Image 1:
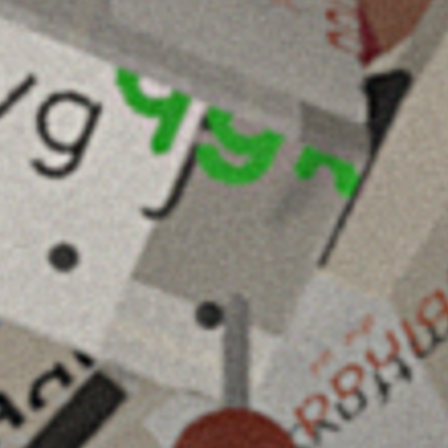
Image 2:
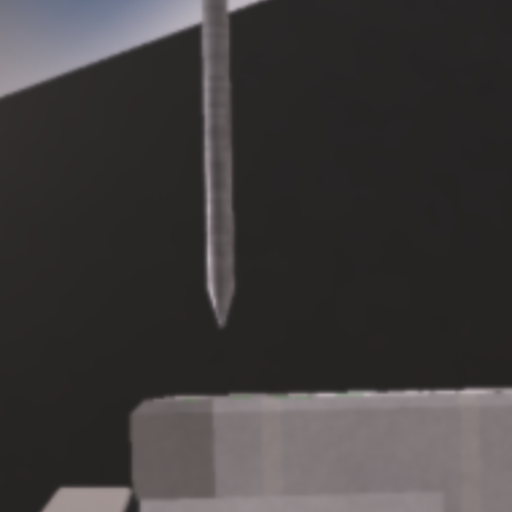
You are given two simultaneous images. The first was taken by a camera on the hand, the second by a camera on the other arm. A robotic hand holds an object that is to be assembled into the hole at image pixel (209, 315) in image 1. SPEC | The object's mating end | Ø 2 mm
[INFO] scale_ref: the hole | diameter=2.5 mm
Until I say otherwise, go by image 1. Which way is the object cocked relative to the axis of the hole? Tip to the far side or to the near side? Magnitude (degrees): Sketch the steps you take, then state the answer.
Tip at (237, 294)
20 mm back along its center line: (235, 400)
If it were straight, that would be at (232, 416)
The difference has a component of 15.9 px to the near side
At about 13.07 px/mm, that's 15.9 / 13.07 = 1.2 mm
Its back end leans asin(1.2 / 20) = 3° that way, so its tip points to the far side
=> Far side, 3 degrees

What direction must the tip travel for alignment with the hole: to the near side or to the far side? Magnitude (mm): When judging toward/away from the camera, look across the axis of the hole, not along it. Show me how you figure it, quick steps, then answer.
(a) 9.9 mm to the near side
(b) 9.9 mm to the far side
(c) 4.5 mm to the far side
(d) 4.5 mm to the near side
Image 1: tip at (237, 294), hole at (209, 315)
Image 2: tip at (221, 327), hole at (232, 396)
Let g be the gap along the axis, d the offset away from image 1's camera, and s the offset to the right in image 1
s ≈ 2.1 mm
In image 1 it looks -1.8 mm out along the axis: 0.42 g + 0.91 d - 0.01 s = -1.8
In image 2 it looks 5.4 mm out along the axis: 1.0 g + 0.01 d = 5.4
Solving: g = 5.4 mm, d = -4.5 mm
=> c
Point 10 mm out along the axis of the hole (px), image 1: (205, 372)
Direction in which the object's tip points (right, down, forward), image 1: [0.00, -0.42, 0.91]
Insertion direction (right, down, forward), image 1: [0.02, -0.48, 0.88]
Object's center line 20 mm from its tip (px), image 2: (216, 68)
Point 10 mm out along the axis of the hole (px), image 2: (229, 274)
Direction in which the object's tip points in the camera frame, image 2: [0.00, 0.99, 0.12]
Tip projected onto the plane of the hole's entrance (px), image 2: (224, 397)
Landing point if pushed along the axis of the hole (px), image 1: (238, 264)
